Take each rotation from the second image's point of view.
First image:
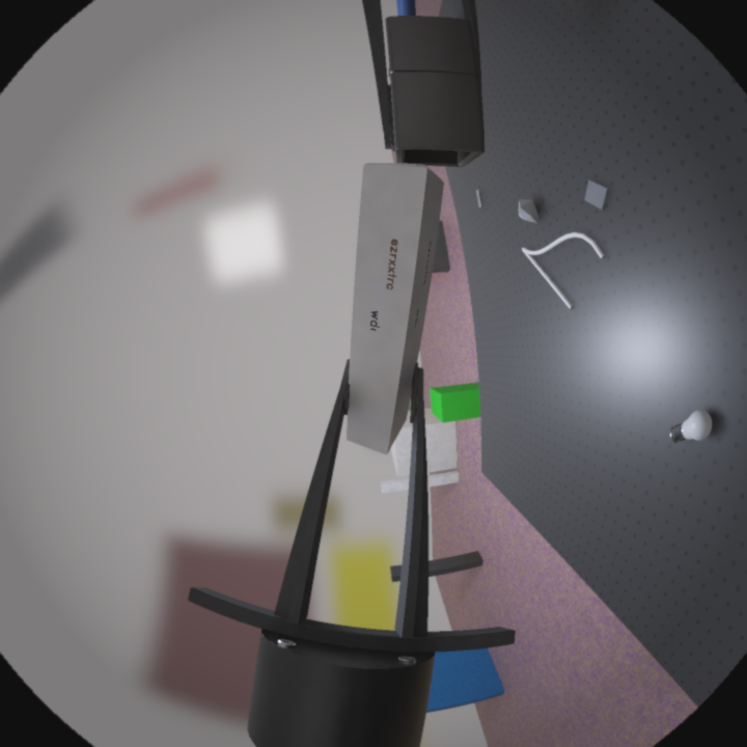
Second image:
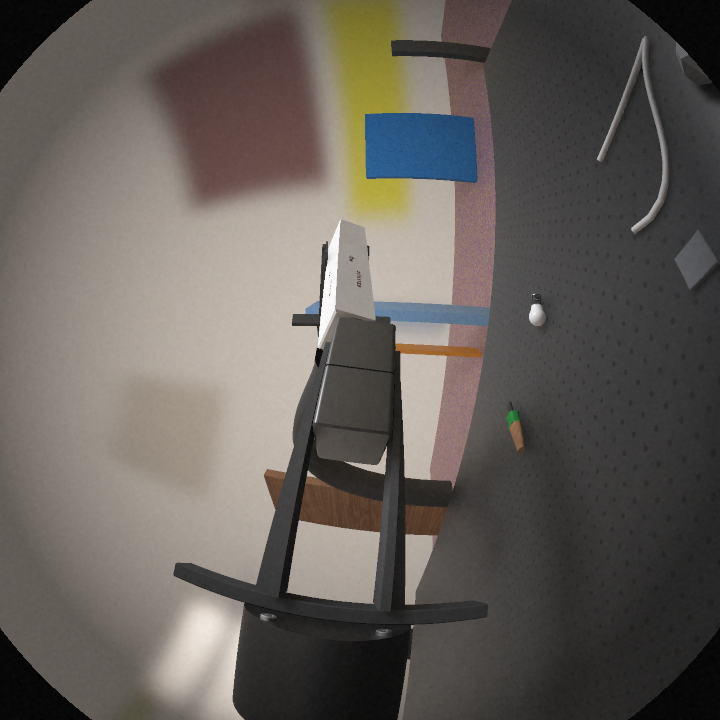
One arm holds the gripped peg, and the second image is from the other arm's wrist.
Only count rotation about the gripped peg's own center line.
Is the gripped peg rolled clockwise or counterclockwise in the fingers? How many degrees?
18 deg clockwise

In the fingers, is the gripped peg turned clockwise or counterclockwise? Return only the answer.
clockwise
